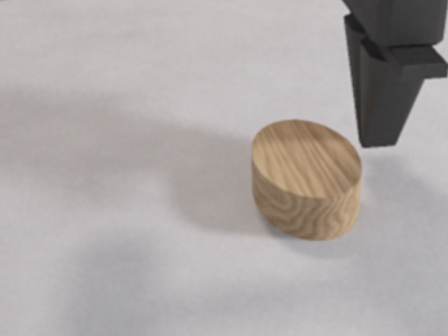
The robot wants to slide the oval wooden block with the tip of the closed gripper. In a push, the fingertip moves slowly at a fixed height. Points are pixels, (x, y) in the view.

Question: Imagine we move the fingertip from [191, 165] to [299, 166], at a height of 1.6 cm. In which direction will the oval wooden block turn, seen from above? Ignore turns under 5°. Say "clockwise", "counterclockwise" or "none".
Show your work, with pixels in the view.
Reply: In the view, it goes mostly right.
The center of mass is at [304, 175]. Projected to the push's height, it's at [305, 165].
The push's line passes through the center of mass.
Pushing right, through the center of mass, slides it with almost no turn.
Answer: none
